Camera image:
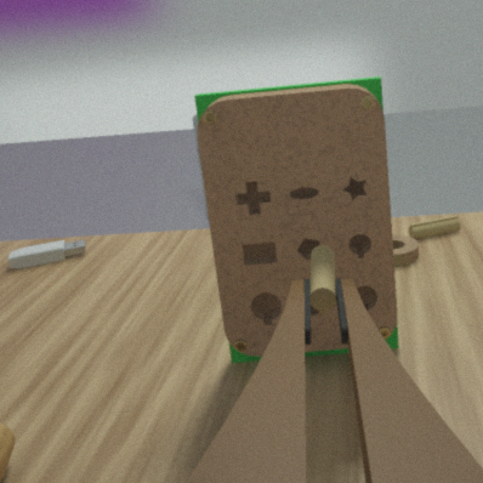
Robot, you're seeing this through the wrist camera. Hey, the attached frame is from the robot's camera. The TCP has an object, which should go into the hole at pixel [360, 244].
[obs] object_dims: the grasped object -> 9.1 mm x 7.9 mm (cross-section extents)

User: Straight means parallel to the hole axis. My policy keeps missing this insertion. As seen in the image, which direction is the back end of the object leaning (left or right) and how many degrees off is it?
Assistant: Left, 2 degrees
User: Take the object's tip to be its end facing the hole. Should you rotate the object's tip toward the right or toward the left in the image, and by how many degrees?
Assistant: Toward the left, 2°
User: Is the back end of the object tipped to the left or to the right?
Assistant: left
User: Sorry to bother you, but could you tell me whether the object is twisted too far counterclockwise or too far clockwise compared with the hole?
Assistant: Clockwise
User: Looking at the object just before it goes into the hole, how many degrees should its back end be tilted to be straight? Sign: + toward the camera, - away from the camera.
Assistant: +3°
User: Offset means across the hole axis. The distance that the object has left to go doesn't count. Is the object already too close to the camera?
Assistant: Yes
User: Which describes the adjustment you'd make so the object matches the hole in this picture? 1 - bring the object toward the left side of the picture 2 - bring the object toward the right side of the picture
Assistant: 2
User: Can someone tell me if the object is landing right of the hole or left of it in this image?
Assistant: It's landing left of it.
